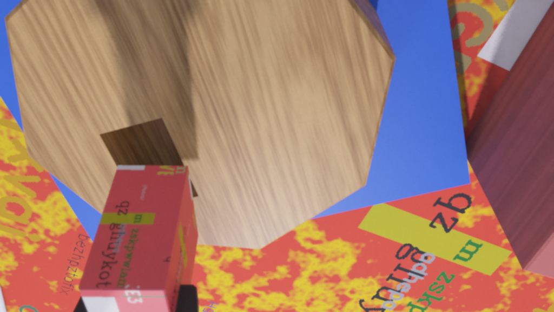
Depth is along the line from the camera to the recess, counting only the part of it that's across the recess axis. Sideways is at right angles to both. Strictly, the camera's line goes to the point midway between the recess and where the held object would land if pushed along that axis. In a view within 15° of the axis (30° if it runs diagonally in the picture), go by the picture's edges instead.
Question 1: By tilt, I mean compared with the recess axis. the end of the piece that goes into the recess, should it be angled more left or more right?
right
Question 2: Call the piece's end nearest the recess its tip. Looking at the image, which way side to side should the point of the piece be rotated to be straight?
Right
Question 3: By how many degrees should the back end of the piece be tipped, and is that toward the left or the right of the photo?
2.7°, toward the left.
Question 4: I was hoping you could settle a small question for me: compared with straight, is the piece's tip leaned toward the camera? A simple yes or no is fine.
Yes
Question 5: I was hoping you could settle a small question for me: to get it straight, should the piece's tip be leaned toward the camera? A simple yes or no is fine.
No
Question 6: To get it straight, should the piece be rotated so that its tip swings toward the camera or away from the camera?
Away from the camera
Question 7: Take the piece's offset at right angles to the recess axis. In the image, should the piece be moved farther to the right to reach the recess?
No
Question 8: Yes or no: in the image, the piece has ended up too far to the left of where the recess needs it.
No
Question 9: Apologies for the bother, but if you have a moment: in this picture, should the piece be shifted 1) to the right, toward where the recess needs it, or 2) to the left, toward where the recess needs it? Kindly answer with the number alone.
2
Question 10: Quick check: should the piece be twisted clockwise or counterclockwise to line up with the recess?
counterclockwise
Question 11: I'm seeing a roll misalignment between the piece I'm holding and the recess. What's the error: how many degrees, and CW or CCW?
16.4° CW
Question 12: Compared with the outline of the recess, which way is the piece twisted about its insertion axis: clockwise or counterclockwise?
It's twisted clockwise.
